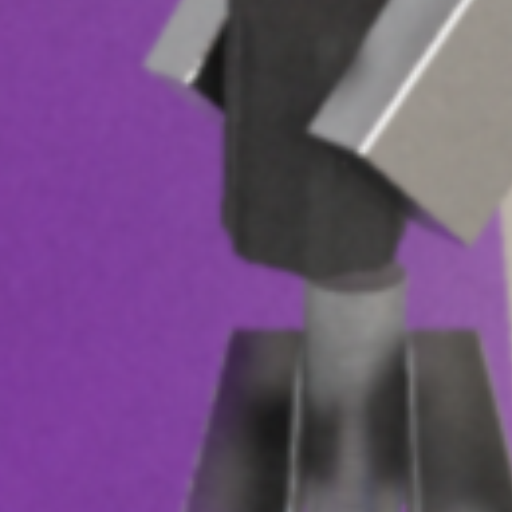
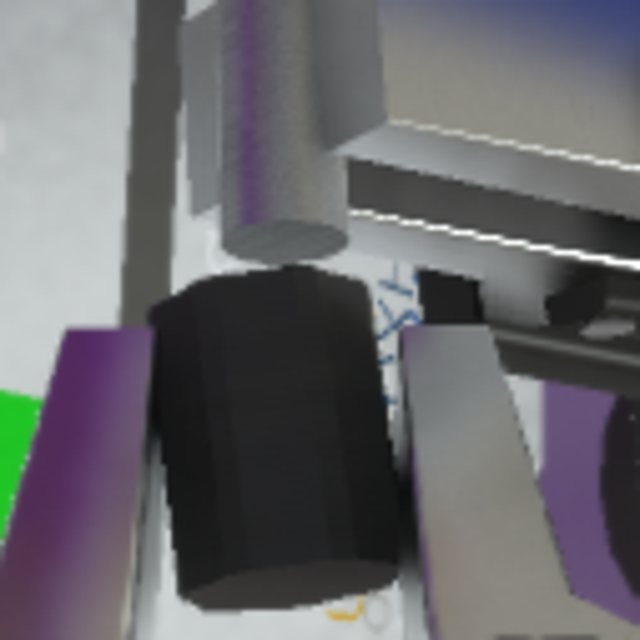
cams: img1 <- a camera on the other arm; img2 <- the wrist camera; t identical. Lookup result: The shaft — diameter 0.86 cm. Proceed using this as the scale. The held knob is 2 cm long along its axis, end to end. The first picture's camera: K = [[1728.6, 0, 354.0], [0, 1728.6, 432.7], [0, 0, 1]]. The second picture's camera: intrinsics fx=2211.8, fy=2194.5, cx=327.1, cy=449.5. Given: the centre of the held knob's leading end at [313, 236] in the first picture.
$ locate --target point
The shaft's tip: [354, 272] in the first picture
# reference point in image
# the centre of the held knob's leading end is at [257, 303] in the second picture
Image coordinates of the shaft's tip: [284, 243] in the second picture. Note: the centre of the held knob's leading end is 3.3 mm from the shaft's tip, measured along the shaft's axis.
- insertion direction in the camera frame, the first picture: [0.00, 0.87, 0.49]
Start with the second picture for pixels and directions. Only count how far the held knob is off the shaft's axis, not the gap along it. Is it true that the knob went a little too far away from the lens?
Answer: Yes
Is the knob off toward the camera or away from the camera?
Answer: away from the camera
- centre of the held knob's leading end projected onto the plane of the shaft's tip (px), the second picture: [256, 257]
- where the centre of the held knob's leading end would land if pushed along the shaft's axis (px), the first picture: [314, 273]
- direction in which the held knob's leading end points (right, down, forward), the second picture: [-0.13, -0.96, 0.25]
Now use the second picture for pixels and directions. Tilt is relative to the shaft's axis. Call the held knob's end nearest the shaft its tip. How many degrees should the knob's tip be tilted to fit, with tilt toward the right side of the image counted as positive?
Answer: 5°
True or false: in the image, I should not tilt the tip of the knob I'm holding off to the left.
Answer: True
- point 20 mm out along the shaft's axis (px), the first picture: [355, 34]
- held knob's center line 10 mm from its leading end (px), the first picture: [320, 122]
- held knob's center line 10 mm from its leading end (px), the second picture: [276, 444]
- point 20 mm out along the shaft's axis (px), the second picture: [294, 533]
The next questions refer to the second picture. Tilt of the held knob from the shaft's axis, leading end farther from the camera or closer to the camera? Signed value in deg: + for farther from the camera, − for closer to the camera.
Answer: 0
